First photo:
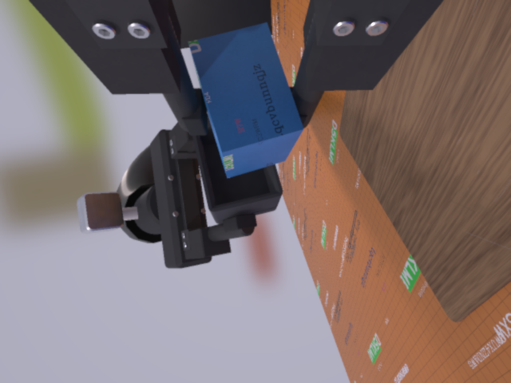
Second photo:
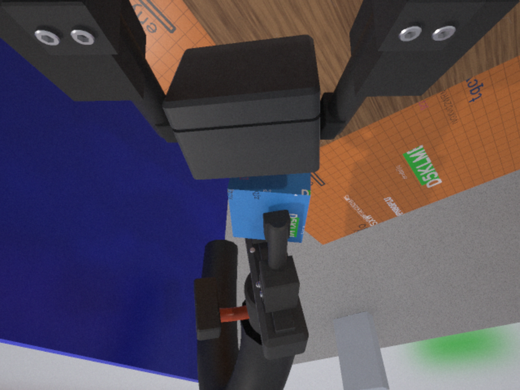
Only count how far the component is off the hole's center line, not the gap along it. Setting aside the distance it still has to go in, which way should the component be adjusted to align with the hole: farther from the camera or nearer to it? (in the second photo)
Nearer
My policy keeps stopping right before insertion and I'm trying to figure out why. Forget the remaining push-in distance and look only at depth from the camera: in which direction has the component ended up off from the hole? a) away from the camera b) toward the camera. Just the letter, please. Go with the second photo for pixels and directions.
a
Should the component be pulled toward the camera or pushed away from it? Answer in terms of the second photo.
pulled
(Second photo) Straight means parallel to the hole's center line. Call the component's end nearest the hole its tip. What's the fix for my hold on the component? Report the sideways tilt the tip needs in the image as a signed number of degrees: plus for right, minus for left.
-7.8°
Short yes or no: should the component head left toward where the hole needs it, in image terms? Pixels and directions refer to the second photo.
Yes
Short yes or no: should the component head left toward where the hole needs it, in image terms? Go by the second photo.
Yes
